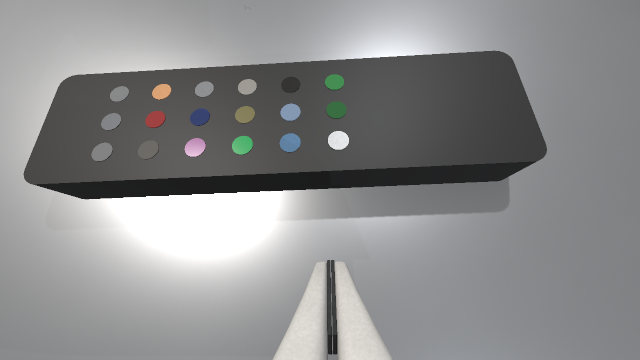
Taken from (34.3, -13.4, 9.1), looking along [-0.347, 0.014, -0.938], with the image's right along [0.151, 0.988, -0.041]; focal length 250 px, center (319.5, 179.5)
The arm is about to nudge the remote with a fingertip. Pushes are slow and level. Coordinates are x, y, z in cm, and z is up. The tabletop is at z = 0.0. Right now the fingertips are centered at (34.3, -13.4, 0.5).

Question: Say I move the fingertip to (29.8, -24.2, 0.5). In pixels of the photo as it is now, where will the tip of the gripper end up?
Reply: (31, 191)

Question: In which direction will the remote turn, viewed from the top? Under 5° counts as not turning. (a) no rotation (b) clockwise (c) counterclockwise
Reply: a
